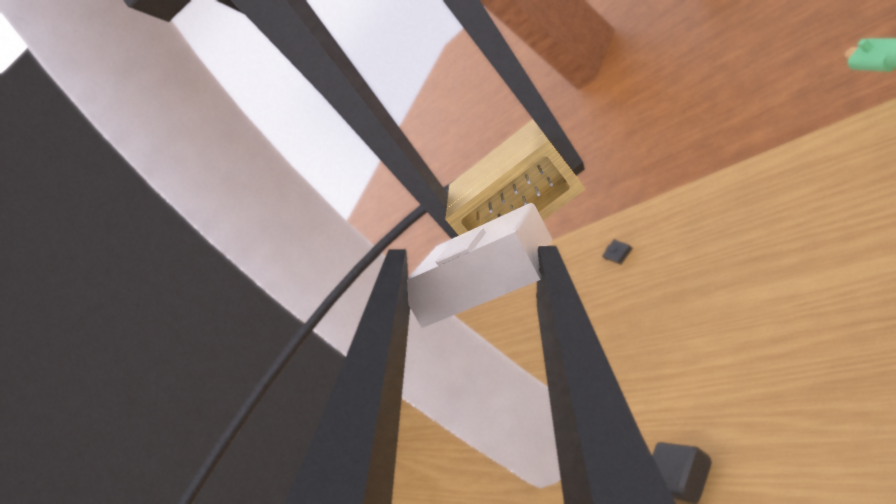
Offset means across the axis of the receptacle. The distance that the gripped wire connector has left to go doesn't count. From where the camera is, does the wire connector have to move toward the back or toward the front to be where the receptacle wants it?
front

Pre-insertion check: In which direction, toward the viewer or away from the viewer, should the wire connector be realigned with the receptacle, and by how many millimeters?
Toward the viewer, 5.0 mm

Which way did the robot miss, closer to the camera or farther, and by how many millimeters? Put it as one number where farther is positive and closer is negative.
+5.0 mm

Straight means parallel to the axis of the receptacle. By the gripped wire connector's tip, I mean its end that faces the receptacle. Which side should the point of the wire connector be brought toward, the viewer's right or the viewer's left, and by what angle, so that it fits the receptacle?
The viewer's left, 14°

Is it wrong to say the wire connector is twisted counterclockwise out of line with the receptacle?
Yes

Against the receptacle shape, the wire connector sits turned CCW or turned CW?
CW

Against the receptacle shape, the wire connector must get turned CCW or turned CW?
CCW

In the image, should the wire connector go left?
No

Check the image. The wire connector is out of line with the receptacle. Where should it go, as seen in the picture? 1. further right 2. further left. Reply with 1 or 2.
1

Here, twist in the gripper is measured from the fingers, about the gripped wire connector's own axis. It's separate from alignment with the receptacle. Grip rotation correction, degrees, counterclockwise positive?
-28°

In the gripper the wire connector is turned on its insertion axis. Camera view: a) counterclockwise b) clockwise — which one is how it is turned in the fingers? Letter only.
a

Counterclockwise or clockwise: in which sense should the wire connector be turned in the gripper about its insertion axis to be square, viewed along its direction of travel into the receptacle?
Clockwise
